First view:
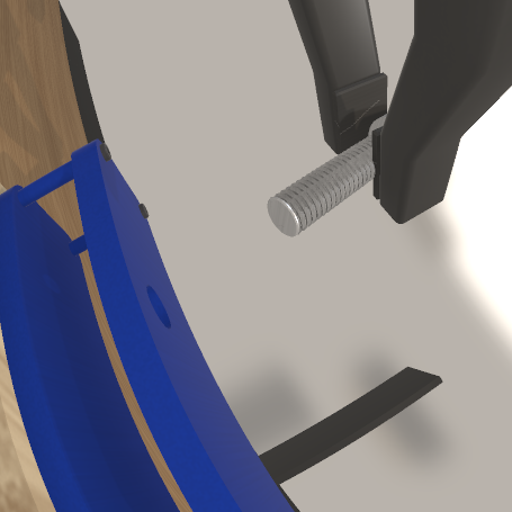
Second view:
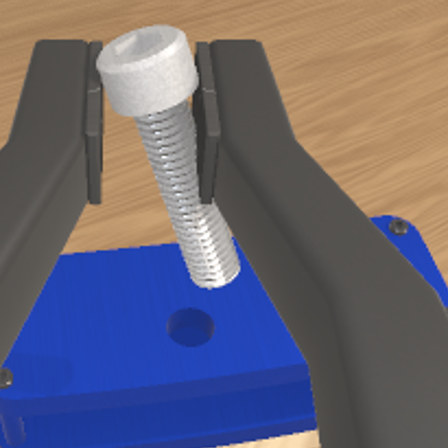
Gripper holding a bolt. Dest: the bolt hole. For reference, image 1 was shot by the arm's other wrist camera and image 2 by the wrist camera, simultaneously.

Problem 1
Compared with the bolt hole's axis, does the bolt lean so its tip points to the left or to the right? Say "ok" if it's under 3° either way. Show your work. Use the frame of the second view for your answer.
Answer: Tip at (216, 272)
30 mm back along its center line: (172, 144)
If it were straight, that would be at (230, 157)
The difference has a component of 59.1 px to the left
At about 5.85 px/mm, that's 59.1 / 5.85 = 10.1 mm
Its back end leans asin(10.1 / 30) = 20° that way, so its tip points to the right
Answer: Right
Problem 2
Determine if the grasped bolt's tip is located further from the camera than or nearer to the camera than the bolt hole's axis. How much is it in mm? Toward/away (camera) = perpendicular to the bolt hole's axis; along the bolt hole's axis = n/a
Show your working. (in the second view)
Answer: The second view: tip at (216, 272), bolt hole at (190, 327)
The first view: tip at (281, 218), bolt hole at (158, 307)
Let g be the gap along the axis, d the offset away from the second view's camera, and s the offset to the right in the second view
s ≈ 4.0 mm
In the second view it looks 11.1 mm out along the axis: 0.58 g + 0.81 d - 0.01 s = 11.1
In the first view it looks 31.2 mm out along the axis: 0.98 g + 0.16 d - 0.15 s = 31.2
Solving: g = 34.2 mm, d = -10.7 mm
Answer: 10.7 mm nearer
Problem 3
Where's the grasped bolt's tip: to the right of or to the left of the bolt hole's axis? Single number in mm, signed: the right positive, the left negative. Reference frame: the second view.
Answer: 4.0
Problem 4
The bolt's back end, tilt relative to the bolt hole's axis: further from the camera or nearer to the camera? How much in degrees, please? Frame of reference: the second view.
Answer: 8° further
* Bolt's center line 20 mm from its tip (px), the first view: (342, 176)
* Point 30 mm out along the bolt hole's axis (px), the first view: (269, 249)
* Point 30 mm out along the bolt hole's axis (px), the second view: (199, 242)
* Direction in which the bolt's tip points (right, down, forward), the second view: [0.31, 0.86, 0.41]
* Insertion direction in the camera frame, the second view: [0.00, 0.80, 0.60]
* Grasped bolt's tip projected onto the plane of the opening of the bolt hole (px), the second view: (203, 367)
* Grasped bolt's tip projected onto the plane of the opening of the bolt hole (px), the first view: (139, 291)
